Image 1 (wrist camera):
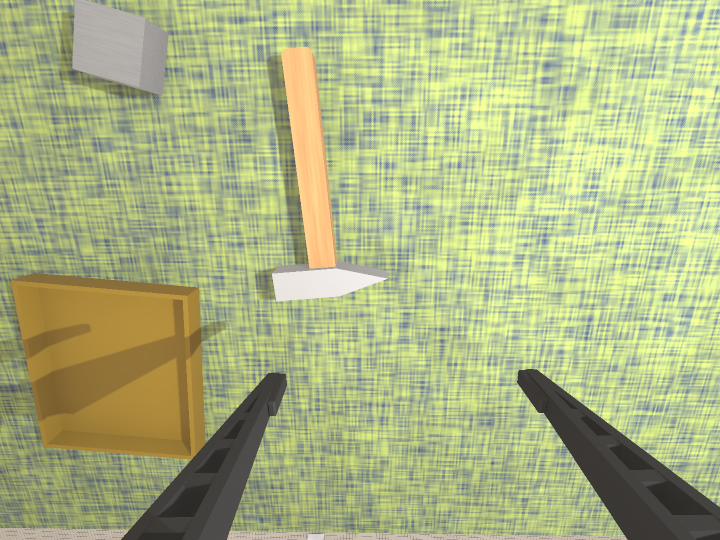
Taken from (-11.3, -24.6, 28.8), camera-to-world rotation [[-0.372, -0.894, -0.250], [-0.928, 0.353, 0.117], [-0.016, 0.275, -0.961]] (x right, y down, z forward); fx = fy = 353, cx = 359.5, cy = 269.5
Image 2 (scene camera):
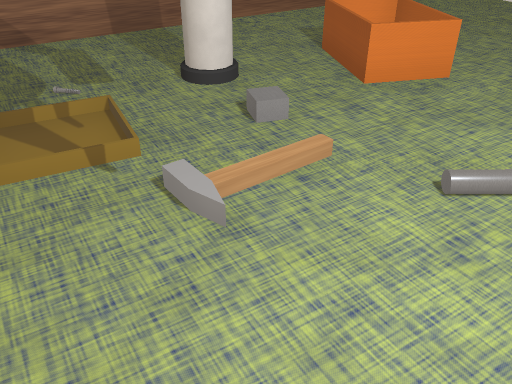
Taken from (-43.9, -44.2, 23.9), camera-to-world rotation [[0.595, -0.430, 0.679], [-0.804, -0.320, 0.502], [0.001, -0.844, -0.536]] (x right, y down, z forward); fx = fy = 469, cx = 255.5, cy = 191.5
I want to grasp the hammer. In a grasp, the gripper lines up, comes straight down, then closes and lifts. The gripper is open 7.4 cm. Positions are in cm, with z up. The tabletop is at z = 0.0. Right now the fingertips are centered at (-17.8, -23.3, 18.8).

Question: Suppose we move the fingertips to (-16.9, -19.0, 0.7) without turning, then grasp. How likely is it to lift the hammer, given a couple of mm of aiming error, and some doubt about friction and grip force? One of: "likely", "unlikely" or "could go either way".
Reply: likely

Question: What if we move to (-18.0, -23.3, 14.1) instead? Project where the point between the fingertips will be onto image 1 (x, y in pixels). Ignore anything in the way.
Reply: (392, 321)

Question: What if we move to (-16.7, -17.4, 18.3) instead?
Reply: (227, 398)

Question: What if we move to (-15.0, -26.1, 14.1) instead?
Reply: (431, 239)

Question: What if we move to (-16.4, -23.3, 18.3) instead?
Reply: (385, 334)

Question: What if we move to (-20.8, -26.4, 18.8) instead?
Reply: (520, 421)

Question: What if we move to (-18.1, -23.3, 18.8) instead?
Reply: (404, 384)

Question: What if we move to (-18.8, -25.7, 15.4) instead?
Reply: (455, 333)

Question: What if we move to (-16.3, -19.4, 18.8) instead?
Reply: (272, 380)
